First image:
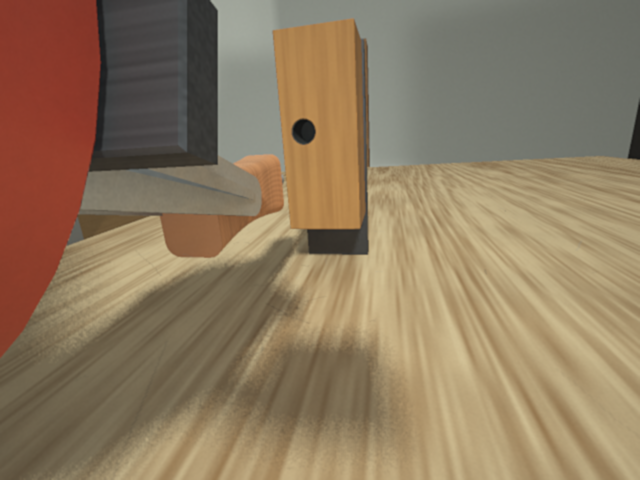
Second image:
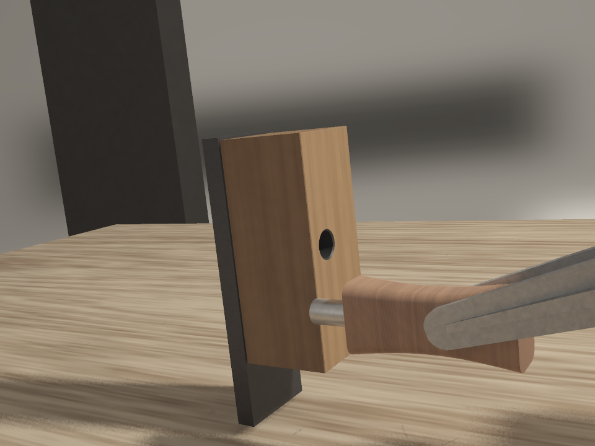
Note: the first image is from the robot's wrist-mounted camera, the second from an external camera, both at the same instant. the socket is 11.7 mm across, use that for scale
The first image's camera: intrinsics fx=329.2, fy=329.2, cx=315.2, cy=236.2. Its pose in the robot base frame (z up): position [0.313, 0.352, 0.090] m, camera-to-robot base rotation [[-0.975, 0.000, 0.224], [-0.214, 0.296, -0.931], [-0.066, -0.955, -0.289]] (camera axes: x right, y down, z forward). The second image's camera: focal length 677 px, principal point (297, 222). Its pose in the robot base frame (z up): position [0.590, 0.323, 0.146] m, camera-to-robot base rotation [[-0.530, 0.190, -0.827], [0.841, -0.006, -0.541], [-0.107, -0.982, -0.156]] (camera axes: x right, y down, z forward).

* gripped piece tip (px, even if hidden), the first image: (275, 179)
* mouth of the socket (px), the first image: (303, 131)
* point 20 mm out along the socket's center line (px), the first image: (292, 131)
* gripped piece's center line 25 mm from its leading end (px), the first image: (257, 186)
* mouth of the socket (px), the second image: (326, 244)
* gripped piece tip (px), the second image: (315, 311)
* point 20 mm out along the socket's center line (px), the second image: (370, 245)
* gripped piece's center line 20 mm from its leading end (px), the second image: (361, 314)
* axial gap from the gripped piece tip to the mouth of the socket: 2 mm
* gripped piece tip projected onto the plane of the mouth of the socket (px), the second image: (311, 310)
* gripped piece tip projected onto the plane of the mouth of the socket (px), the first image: (276, 178)
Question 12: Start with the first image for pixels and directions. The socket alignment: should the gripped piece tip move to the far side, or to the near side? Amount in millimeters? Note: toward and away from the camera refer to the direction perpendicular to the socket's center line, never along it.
near side, 20 mm
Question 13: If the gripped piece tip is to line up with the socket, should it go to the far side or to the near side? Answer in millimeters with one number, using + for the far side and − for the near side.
-20
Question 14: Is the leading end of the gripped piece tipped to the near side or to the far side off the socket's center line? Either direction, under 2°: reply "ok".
ok
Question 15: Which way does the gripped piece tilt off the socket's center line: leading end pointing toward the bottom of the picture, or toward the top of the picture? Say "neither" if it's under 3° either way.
neither
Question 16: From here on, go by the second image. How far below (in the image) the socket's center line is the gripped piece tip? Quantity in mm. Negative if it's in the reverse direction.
+27
